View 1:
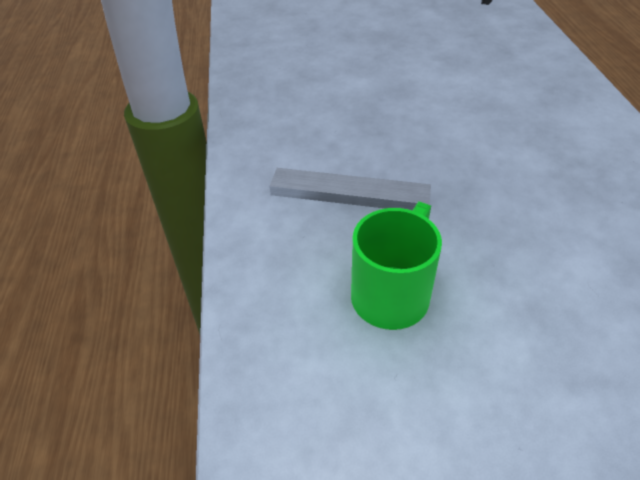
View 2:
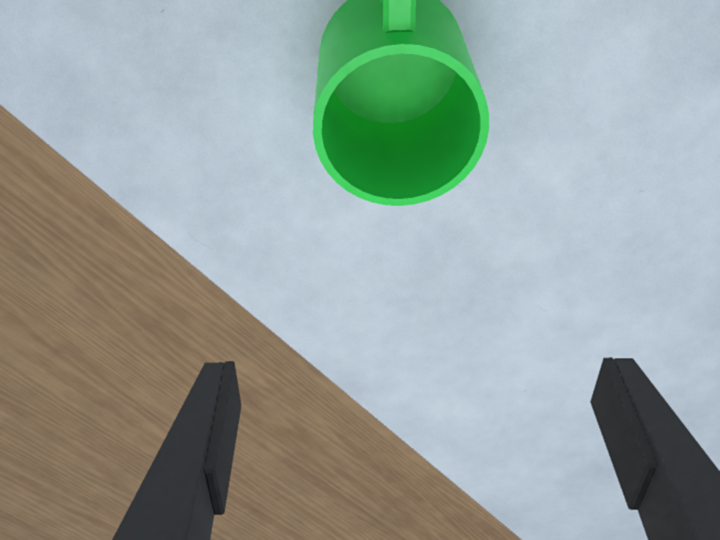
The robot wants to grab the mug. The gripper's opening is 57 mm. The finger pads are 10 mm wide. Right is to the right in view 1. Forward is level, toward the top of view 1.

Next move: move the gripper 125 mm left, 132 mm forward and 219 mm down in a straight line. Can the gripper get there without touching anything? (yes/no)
yes
